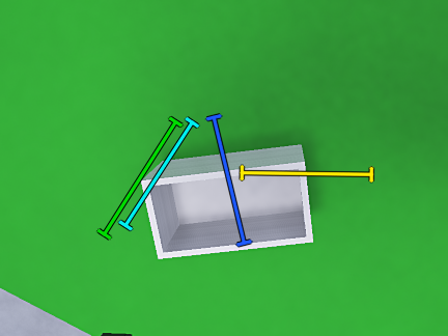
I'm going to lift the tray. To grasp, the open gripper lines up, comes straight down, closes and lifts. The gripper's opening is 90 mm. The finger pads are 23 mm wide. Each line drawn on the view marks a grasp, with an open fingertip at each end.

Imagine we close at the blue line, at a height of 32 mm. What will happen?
It's held firmly, and lifts cleanly.
